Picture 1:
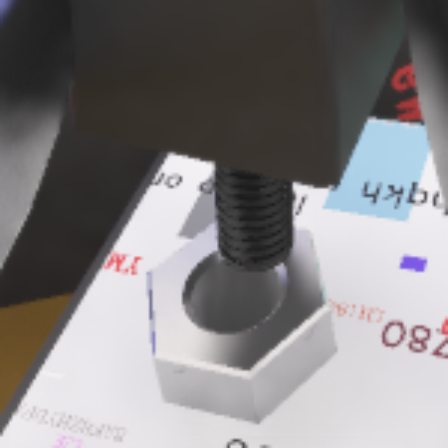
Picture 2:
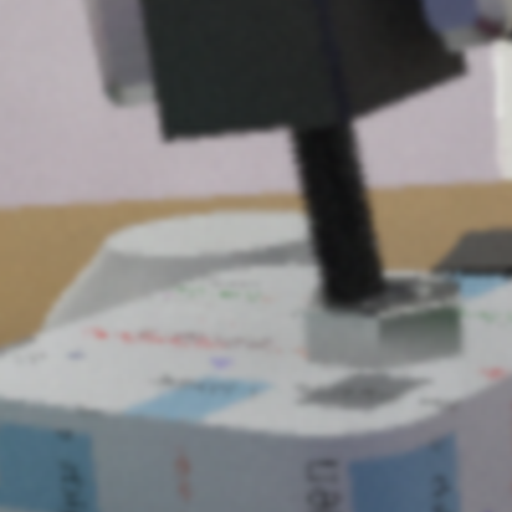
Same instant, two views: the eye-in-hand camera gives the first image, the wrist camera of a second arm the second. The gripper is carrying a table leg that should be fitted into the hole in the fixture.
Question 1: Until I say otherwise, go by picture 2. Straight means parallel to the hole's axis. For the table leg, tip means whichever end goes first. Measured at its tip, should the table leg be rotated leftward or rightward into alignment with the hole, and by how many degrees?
Leftward, 7°

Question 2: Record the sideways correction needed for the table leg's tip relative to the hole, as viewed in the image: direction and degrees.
Left, 7°

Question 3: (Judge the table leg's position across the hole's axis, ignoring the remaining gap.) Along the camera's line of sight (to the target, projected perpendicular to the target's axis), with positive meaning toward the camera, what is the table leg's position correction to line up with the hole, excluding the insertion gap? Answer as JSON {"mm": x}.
{"mm": -3.8}

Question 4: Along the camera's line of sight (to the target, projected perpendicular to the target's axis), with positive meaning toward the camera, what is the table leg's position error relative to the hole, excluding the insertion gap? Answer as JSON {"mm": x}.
{"mm": 3.8}

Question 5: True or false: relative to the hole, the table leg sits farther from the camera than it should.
False

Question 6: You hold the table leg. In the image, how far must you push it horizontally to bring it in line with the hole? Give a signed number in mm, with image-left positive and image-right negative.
-3.0 mm

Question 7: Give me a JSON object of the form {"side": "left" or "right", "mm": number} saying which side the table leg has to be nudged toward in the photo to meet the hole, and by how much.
{"side": "right", "mm": 3.0}
